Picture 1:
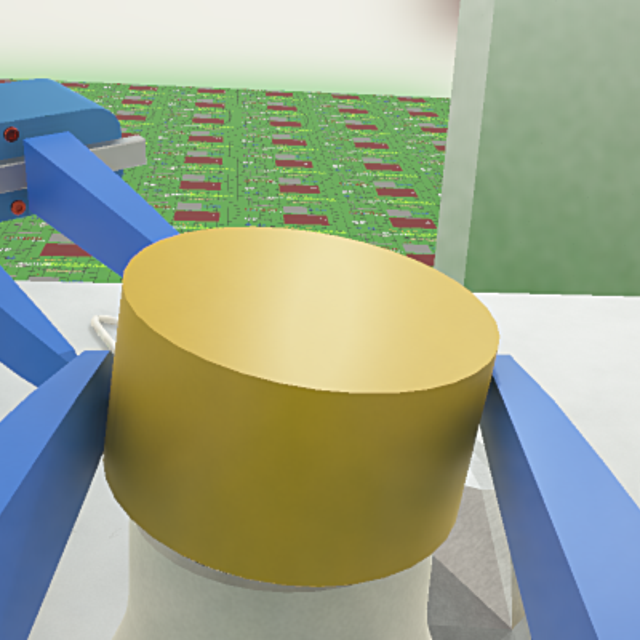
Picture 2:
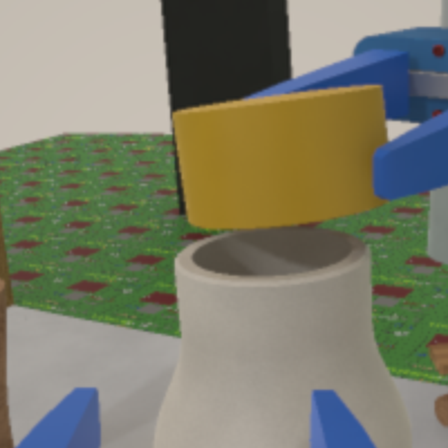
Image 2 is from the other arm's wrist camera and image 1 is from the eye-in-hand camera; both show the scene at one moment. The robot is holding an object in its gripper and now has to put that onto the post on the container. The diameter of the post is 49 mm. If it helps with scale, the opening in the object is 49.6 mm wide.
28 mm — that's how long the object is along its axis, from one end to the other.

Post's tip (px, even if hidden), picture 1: (284, 486)
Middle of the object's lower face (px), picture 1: (283, 466)
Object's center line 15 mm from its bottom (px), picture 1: (298, 377)
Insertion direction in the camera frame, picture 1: [-0.06, 0.95, 0.30]
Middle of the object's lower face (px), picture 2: (291, 206)
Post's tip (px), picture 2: (272, 250)
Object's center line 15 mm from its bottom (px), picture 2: (283, 148)
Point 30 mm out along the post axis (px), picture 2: (264, 131)
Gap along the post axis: 9.2 mm
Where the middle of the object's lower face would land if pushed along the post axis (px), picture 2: (293, 241)
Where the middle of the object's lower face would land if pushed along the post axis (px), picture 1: (280, 519)
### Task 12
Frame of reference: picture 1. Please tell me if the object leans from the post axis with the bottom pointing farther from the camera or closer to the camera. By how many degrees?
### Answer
1 degree farther
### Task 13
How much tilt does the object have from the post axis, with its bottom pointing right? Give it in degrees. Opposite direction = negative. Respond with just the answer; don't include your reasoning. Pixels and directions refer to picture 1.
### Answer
-6
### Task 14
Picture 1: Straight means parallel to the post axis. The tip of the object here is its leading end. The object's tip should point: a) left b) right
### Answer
b
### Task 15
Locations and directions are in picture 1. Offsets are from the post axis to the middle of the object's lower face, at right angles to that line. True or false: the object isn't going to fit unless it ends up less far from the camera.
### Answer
False
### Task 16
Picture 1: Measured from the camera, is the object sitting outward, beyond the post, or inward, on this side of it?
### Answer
Inward
